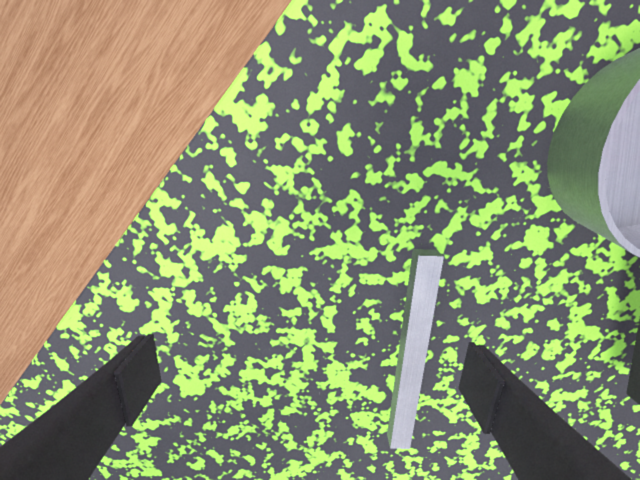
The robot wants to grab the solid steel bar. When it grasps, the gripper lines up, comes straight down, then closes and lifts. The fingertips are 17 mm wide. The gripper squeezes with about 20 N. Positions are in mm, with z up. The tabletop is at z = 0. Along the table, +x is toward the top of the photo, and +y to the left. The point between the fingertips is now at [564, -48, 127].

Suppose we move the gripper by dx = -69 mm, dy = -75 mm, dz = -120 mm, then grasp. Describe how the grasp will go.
It's held firmly, and lifts cleanly.

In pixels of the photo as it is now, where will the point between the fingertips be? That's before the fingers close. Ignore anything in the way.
[416, 323]

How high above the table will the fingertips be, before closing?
7 mm

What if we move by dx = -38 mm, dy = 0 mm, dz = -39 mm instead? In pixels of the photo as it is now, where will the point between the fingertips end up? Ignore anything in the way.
[313, 369]

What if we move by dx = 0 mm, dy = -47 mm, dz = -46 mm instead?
[422, 285]

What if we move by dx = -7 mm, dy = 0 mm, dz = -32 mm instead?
[313, 318]

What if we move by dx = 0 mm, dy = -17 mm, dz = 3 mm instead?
[371, 367]
